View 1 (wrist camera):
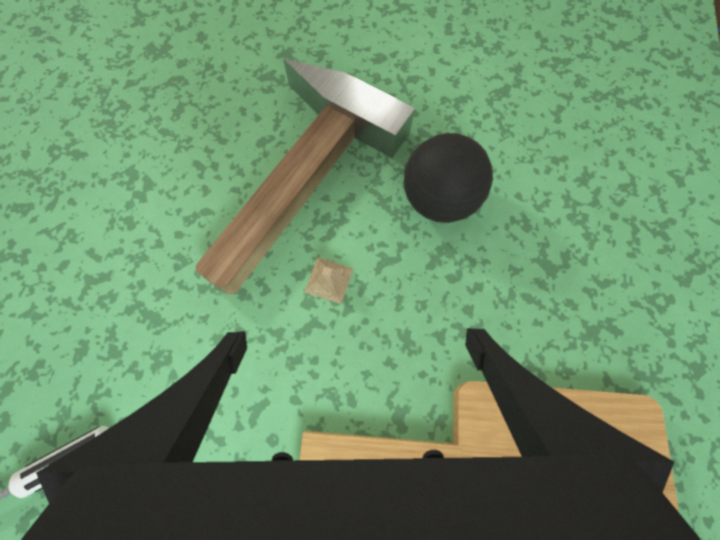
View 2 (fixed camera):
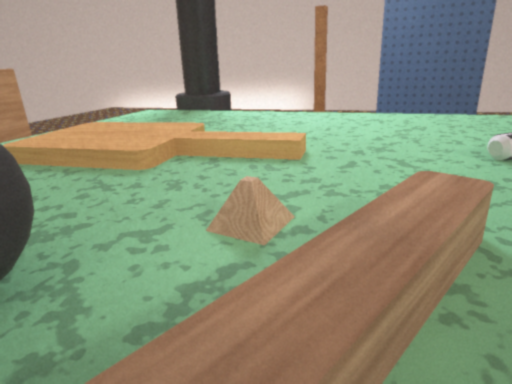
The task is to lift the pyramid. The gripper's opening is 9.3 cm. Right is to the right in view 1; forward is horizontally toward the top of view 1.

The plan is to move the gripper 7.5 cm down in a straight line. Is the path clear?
Yes
